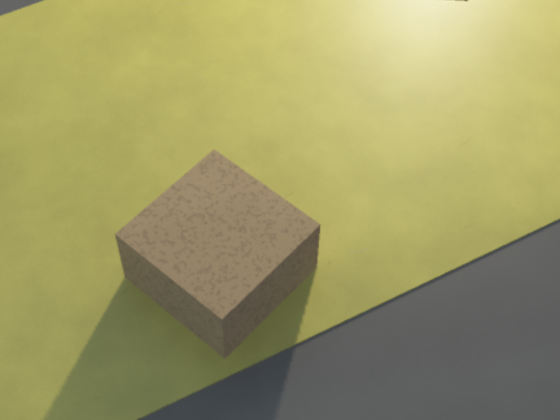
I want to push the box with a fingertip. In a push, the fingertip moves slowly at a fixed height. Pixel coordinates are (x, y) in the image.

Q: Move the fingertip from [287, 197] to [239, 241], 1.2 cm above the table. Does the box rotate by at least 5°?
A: No
